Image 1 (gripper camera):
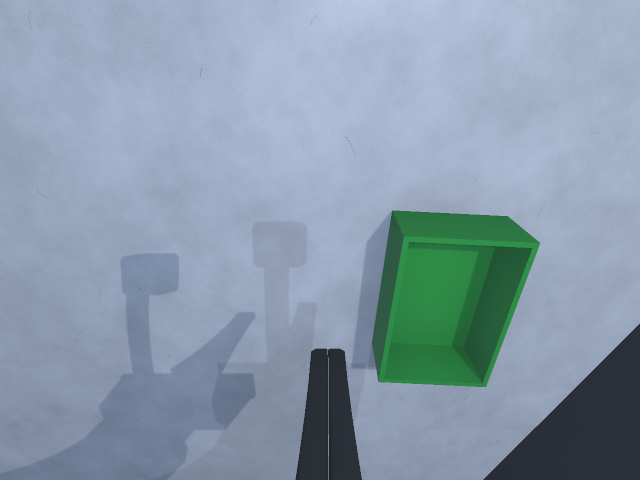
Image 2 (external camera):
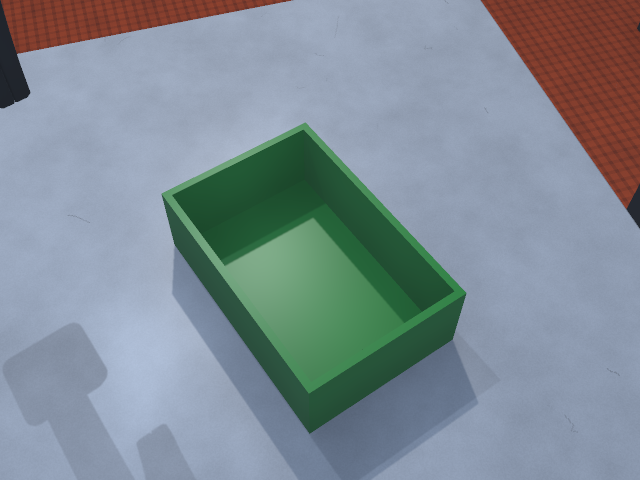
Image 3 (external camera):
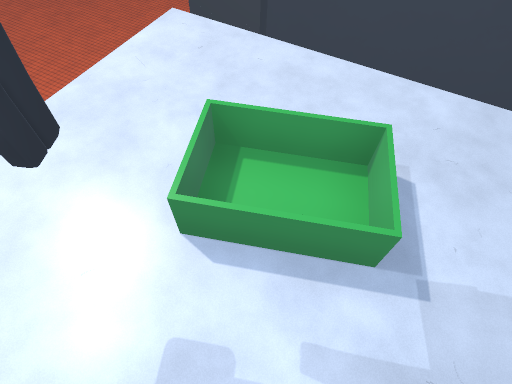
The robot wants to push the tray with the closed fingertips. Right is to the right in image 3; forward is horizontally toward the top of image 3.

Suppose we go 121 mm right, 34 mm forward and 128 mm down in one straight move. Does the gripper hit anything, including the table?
Yes
